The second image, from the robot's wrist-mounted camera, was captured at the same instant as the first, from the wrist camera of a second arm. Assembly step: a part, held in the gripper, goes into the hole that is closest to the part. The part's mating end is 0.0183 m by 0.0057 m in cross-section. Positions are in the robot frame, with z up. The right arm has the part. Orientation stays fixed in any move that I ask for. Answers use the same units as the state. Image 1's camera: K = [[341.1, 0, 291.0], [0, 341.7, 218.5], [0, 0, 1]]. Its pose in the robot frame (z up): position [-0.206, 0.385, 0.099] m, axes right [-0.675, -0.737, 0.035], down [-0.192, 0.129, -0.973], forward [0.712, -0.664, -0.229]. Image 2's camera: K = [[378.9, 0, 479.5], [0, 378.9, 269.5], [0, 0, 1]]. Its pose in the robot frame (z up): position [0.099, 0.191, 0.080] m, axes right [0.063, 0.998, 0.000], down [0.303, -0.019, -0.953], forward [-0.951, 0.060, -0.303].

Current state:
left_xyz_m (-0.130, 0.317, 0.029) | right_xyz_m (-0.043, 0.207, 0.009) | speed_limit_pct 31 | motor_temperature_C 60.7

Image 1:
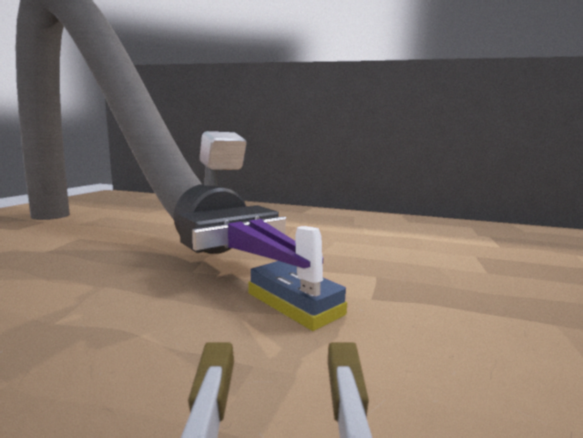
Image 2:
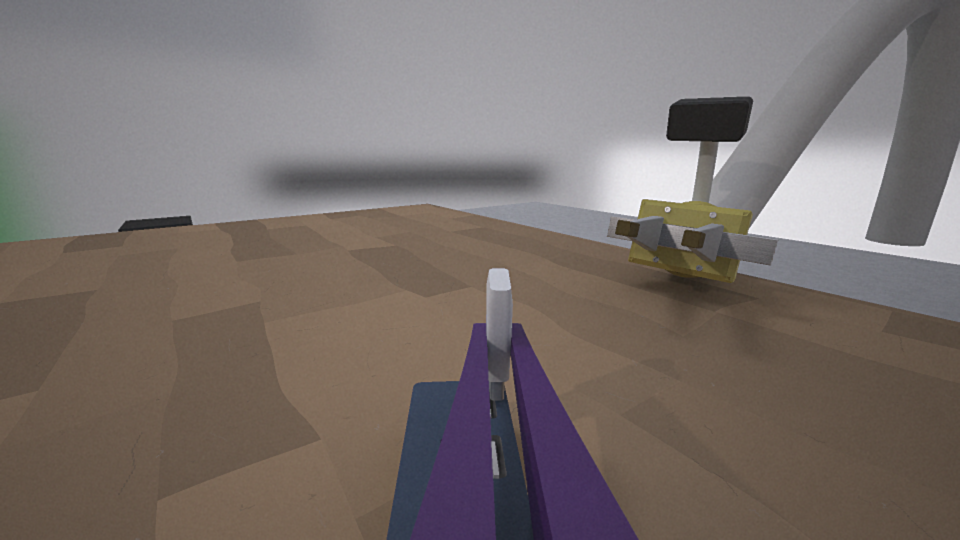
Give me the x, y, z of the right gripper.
(-0.043, 0.207, 0.009)

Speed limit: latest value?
31%

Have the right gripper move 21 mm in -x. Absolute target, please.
(-0.064, 0.207, 0.009)
